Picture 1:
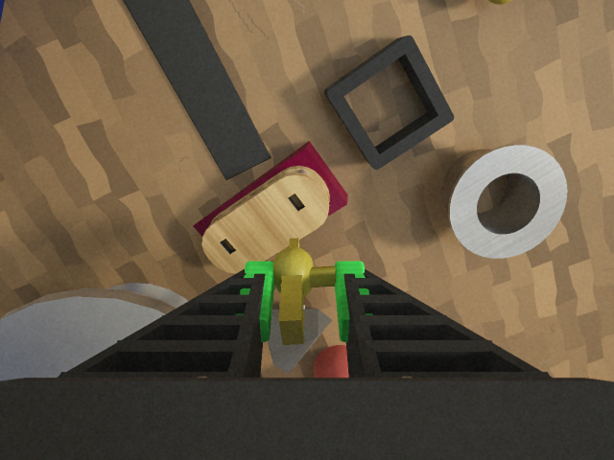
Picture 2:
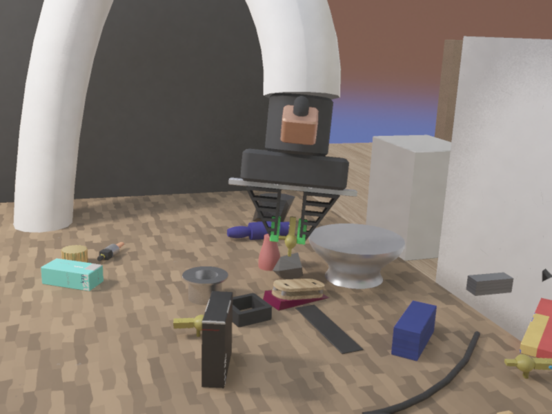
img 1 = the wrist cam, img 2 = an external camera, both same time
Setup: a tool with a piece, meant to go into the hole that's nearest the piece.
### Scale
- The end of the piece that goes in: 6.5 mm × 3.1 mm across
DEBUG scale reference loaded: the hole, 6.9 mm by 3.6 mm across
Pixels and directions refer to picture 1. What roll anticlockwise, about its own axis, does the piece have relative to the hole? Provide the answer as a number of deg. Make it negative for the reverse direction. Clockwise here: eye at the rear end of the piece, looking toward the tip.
-31
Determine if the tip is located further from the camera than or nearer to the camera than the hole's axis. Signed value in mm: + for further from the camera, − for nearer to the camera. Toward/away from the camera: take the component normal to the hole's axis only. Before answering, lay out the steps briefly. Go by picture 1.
Picture 1: tip at (294, 245), hole at (296, 202)
Picture 2: tip at (289, 256), hole at (286, 284)
Let g be the gap along the axis, d the offset away from picture 1's camera, and s the offset to the right in picture 1
s ≈ 2.8 mm
In picture 1 it looks 14.7 mm out along the axis: 0.4 g + 0.92 d - 0.02 s = 14.7
In picture 2 it looks 29.8 mm out along the axis: 0.95 g + 0.3 d + 0.05 s = 29.8
Solving: g = 30.3 mm, d = 2.9 mm
Answer: +2.9
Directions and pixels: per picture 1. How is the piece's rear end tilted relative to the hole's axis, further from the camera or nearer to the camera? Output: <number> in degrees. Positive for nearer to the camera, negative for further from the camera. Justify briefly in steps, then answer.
If it were straight, the piece would be seen about 29° from end-on
It's seen about 33° from end-on
Its rear end leans 33 - 29 = 4° further from the camera, so its tip points nearer to the camera
Answer: -4
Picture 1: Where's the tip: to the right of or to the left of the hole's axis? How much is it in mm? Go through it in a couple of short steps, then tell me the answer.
Tip at (294, 245), hole at (296, 202)
Gap along the axis ≈ 30.2 mm
Pushed straight in, it lands at (301, 210)
Its miss has a component of 6.9 px to the right
Scale that way ≈ 2.44 px/mm
Offset = 6.9 / 2.44 = 2.8 mm
Answer: 2.8 mm right
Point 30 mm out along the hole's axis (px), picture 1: (288, 236)
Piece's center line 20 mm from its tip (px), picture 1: (293, 281)
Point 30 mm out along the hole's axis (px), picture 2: (291, 257)
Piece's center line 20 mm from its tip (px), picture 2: (291, 237)
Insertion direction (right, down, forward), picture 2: [-0.17, 0.97, 0.19]
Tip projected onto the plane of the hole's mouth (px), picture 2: (284, 283)
